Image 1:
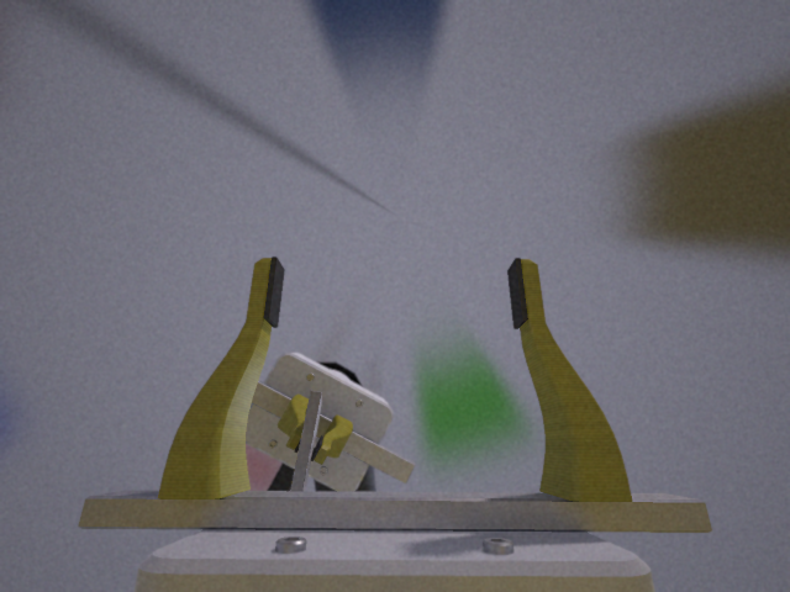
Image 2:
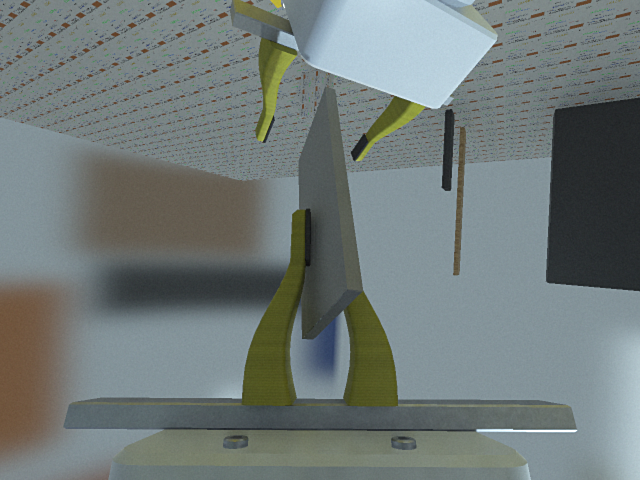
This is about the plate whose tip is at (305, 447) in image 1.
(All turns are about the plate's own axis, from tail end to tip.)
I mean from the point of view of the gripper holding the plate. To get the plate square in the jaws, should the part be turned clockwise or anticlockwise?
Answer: anticlockwise
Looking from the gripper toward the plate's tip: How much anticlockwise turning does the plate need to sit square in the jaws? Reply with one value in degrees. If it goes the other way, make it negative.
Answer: 18
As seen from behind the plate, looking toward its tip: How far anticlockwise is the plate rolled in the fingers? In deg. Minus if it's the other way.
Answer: -18
